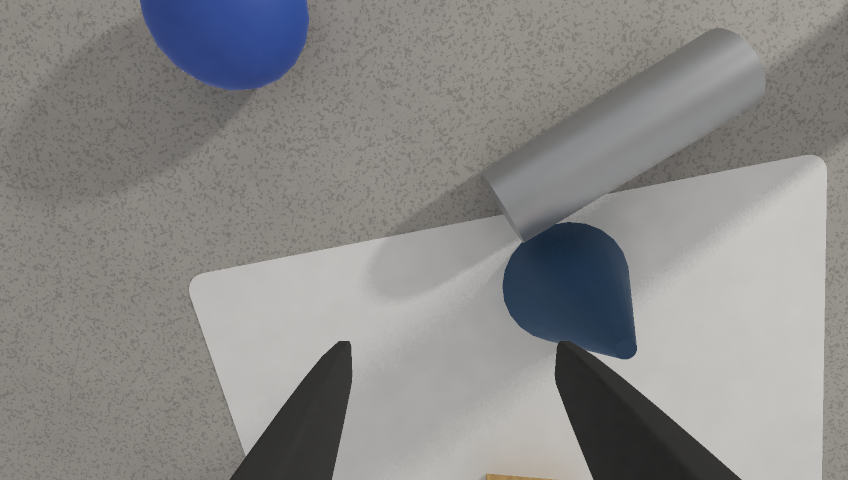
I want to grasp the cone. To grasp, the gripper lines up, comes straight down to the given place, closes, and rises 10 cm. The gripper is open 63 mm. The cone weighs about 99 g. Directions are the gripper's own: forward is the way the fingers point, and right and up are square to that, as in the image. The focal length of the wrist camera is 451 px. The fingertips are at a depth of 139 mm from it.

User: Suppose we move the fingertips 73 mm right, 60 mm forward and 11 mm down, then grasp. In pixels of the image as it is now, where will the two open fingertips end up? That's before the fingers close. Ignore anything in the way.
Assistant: (538, 314) and (680, 314)

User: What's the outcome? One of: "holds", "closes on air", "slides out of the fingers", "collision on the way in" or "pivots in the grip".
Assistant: holds
